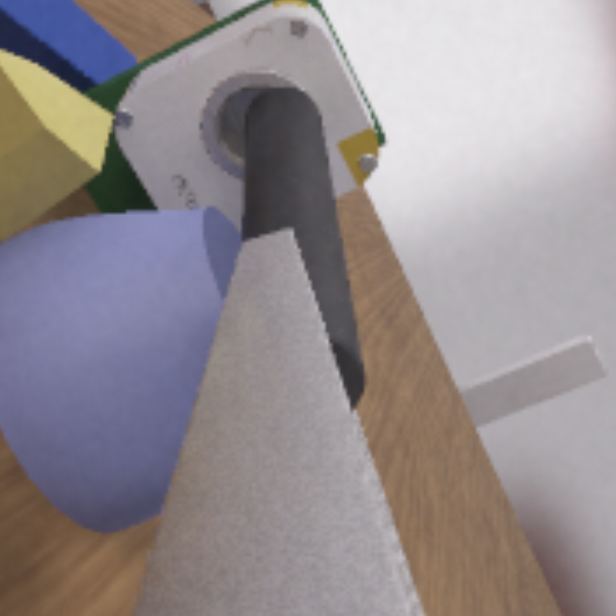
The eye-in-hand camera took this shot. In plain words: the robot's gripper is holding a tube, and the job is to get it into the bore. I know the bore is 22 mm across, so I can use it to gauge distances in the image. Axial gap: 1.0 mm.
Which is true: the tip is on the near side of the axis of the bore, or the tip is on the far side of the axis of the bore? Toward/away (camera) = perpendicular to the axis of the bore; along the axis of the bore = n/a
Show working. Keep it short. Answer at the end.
Tip at (283, 123), bore at (258, 128)
Gap along the axis ≈ 1.0 mm
Pushed straight in, it lands at (283, 122)
Its miss has a component of 6.6 px to the near side
Scale that way ≈ 3.4 px/mm
Offset = 6.6 / 3.4 = 1.9 mm
So: near side
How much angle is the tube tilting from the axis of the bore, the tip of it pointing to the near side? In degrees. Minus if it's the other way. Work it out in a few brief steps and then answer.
Tip at (283, 123)
50 mm back along its center line: (288, 201)
If it were straight, that would be at (282, 188)
The difference has a component of 13.5 px to the far side
At about 3.95 px/mm, that's 13.5 / 3.95 = 3.4 mm
Its back end leans asin(3.4 / 50) = 4° that way, so its tip points to the near side
So: 4
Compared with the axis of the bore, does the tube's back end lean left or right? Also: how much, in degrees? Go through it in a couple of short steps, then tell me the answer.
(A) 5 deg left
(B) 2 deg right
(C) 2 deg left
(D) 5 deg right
Tip at (283, 123)
50 mm back along its center line: (288, 201)
If it were straight, that would be at (282, 188)
The difference has a component of 7.0 px right
At about 4.25 px/mm, that's 7.0 / 4.25 = 1.6 mm
Its back end leans asin(1.6 / 50) = 2° that way, so its tip points left
So: B
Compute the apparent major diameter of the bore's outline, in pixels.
78
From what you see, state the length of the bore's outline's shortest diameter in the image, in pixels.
74
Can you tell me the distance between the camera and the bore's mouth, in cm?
27.9 cm
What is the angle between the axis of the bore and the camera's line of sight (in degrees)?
18
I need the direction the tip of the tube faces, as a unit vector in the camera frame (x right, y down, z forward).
[0.00, -0.48, 0.88]
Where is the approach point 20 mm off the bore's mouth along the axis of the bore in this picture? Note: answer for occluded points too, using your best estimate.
(256, 151)
